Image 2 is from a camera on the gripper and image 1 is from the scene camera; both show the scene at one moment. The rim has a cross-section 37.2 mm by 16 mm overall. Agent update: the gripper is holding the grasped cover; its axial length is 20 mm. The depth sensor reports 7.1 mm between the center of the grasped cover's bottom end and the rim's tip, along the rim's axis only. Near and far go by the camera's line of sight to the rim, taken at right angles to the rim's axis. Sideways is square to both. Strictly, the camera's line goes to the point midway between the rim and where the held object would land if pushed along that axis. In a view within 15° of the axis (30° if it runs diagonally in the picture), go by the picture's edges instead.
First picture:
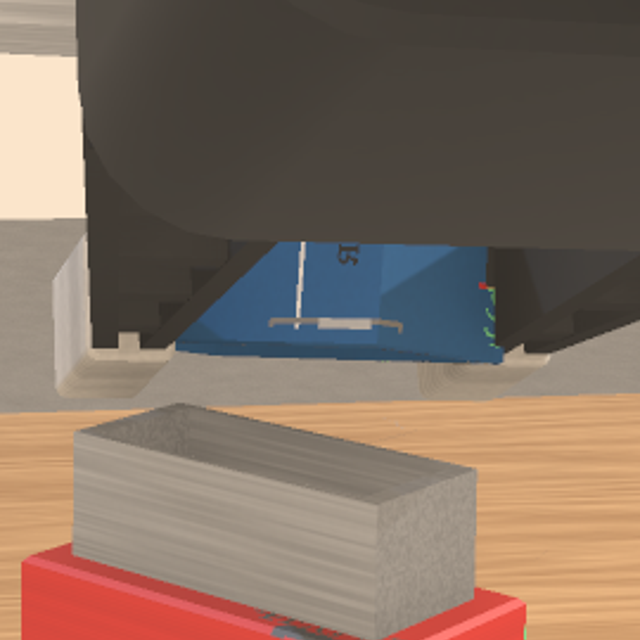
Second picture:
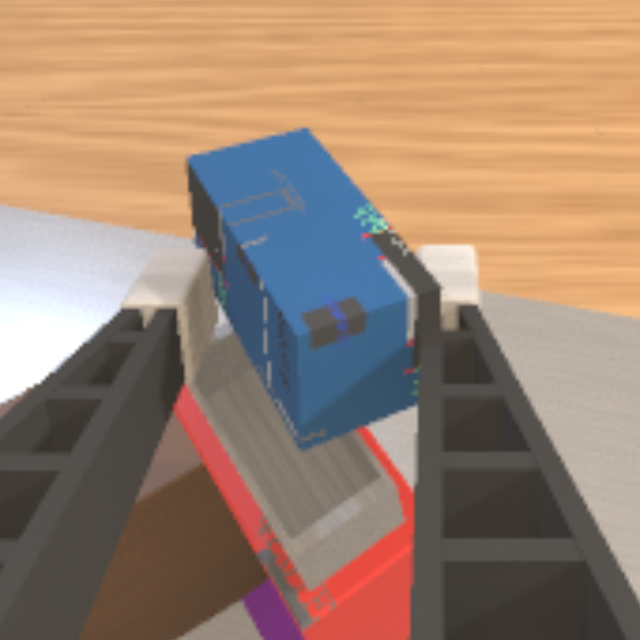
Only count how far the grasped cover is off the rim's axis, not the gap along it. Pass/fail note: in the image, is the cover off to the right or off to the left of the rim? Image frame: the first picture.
Off to the right

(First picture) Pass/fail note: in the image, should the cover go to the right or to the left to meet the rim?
To the left
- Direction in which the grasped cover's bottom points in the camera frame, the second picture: [-0.04, 0.84, 0.55]
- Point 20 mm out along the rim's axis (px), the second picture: (244, 341)
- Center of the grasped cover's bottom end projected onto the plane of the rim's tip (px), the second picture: (314, 352)

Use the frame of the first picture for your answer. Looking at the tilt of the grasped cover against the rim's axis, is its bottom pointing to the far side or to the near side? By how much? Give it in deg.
16° to the near side

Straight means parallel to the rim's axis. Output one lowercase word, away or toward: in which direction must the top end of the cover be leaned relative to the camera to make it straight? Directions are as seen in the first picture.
toward
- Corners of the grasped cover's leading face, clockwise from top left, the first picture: (87, 340), (377, 347), (503, 365), (215, 356)
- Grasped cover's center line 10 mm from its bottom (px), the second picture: (304, 273)
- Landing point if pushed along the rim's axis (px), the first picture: (287, 421)
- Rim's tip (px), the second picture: (276, 416)
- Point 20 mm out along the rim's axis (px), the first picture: (274, 244)
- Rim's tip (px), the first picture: (270, 449)

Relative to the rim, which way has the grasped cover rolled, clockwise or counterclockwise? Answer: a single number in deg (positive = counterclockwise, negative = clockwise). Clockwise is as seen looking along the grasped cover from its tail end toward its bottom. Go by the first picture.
-6

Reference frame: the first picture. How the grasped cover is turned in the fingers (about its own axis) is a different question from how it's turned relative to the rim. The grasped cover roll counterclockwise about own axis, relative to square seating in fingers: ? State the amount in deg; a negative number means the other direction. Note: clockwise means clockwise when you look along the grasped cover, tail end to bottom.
+30
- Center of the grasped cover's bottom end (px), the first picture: (289, 352)

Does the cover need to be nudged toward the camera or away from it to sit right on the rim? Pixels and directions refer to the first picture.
Toward it

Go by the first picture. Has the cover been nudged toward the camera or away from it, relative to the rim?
Away from it
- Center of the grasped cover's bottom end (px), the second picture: (305, 327)
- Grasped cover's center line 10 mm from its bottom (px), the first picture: (296, 253)

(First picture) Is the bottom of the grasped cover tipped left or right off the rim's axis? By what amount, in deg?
3° left

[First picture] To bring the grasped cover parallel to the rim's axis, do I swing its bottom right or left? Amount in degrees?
3° right

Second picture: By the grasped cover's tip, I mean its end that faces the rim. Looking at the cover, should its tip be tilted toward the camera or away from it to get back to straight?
away

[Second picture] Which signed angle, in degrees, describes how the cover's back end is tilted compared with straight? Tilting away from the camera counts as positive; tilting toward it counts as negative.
+10°
